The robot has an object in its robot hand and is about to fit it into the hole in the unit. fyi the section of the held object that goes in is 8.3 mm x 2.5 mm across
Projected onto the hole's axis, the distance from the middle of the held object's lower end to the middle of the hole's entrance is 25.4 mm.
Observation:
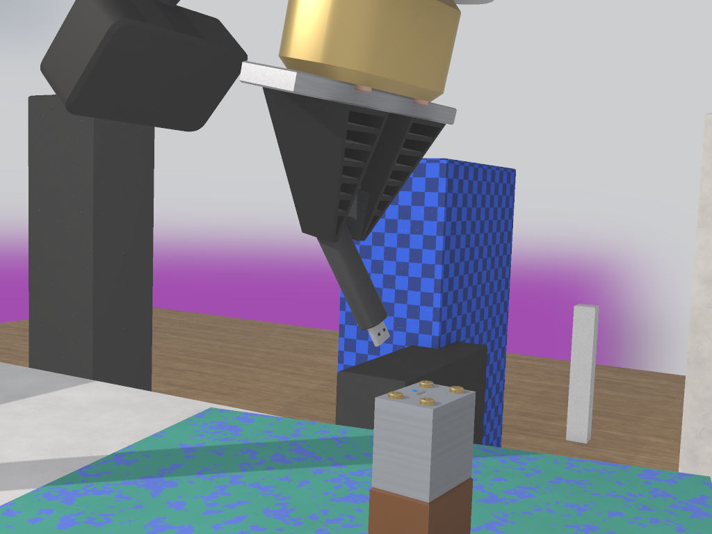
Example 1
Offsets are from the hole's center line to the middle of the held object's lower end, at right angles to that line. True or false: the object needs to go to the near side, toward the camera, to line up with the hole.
False
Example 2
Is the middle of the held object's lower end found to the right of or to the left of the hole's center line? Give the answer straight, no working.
left
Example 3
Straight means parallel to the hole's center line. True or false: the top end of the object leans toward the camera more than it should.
True
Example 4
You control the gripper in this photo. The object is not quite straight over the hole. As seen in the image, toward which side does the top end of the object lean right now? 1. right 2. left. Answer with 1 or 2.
2
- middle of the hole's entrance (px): [423, 392]
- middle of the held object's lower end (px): [382, 341]
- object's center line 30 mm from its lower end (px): [345, 261]
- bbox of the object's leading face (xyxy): [375, 336, 390, 347]
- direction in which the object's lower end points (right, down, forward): [0.42, 0.90, 0.15]
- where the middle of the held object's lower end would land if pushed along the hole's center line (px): [380, 414]
